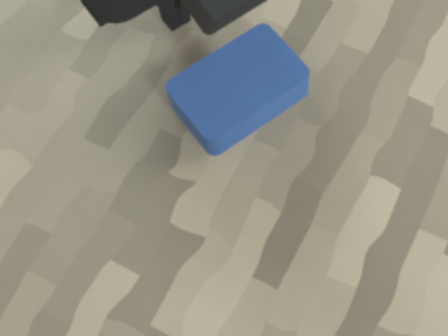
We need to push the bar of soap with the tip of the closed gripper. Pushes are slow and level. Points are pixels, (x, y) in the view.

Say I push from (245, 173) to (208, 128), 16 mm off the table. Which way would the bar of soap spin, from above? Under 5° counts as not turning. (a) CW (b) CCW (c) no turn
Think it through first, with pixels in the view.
In the view, it goes mostly up.
The center of mass is at (239, 88). Projected to the push's height, it's at (238, 84).
The push's line passes left of the center of mass.
Pushing up, left of the center of mass, turns it clockwise.
Answer: a
